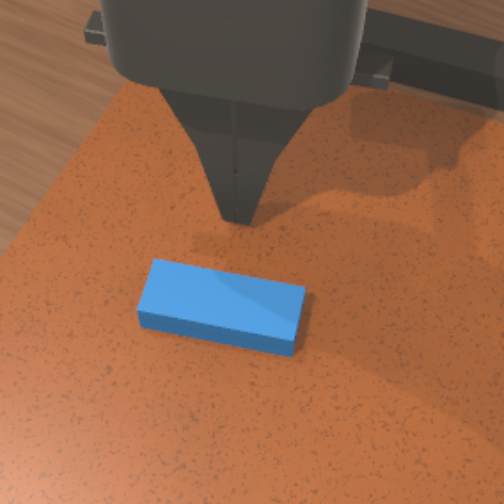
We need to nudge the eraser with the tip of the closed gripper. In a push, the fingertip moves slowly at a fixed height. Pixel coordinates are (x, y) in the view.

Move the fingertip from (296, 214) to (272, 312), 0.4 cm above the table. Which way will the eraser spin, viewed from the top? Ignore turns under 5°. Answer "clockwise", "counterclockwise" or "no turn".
clockwise
